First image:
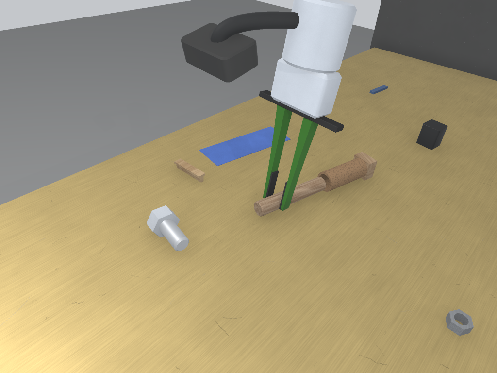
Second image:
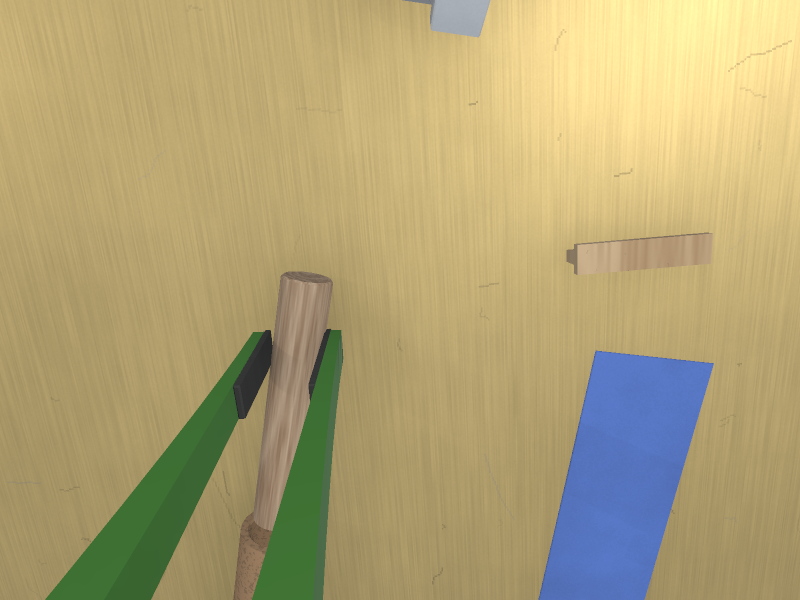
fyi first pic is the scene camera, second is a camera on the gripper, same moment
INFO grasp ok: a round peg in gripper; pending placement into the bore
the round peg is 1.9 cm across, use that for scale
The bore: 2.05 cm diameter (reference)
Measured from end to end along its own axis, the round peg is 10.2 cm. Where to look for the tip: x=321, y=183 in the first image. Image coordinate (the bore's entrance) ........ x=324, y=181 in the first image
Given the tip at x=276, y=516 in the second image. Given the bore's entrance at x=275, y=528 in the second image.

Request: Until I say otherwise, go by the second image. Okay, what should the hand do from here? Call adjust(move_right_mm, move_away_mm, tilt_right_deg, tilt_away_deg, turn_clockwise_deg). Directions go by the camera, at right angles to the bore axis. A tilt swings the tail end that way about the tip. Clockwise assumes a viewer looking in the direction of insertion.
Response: adjust(0.0, -0.1, 0, 0, 0)
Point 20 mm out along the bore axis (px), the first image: x=313, y=186
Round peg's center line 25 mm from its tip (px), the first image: x=307, y=189
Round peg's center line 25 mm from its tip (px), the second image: x=283, y=463
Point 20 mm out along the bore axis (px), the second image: x=280, y=486
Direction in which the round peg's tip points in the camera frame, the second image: [-0.17, 0.96, 0.23]
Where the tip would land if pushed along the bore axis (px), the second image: x=275, y=527
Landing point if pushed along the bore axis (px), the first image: x=324, y=182
